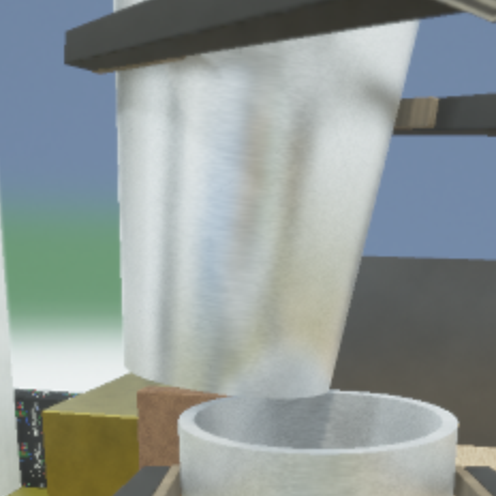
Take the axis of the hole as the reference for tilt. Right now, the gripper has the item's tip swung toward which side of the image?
Left

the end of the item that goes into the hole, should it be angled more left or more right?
right

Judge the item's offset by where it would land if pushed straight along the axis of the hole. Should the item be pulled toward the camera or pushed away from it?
pulled

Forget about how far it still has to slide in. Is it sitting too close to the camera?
No

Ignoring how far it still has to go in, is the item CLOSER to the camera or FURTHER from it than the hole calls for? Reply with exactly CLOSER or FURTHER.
FURTHER

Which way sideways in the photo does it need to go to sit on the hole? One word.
right

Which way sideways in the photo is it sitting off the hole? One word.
left

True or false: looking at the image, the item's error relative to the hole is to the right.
False
